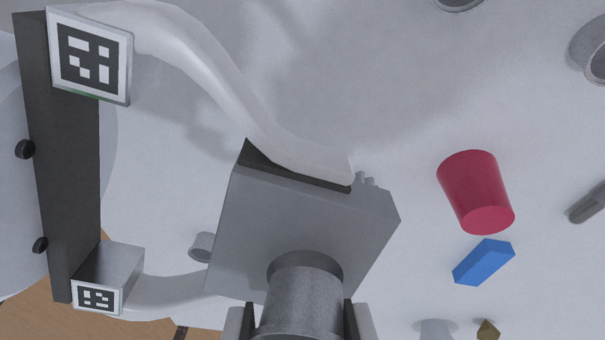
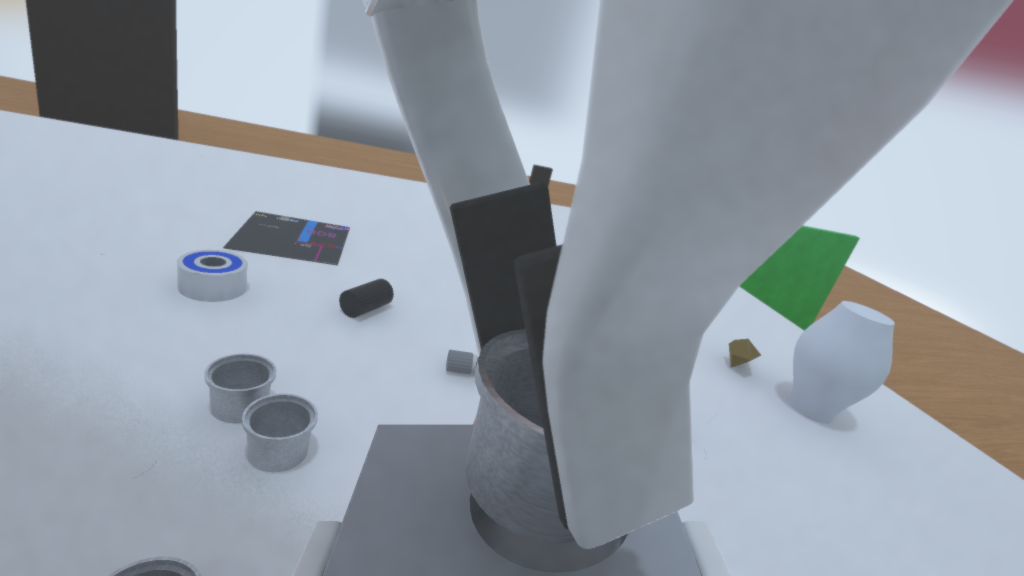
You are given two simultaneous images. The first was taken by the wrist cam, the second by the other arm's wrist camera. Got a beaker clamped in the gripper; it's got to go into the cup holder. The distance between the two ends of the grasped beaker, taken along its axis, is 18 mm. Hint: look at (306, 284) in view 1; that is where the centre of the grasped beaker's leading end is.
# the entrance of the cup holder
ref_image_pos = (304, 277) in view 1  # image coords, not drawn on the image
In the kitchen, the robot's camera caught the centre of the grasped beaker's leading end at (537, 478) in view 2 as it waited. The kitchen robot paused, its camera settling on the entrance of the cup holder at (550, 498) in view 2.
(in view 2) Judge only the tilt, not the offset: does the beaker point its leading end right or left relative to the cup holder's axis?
left

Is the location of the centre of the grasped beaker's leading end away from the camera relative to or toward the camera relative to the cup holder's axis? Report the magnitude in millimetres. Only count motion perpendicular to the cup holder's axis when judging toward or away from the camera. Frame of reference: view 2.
0 mm

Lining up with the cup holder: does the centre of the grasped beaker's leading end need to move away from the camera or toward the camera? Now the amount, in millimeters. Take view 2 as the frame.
0 mm
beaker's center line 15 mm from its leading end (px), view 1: (300, 337)
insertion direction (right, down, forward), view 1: [0.03, -0.50, 0.86]
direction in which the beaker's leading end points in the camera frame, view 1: [0.12, -0.69, 0.72]
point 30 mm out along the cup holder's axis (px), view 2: (557, 329)
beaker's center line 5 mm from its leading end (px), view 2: (546, 453)
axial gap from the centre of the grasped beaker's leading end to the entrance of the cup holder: 4 mm
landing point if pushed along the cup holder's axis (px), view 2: (536, 499)
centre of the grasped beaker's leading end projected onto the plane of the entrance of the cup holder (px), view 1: (306, 273)
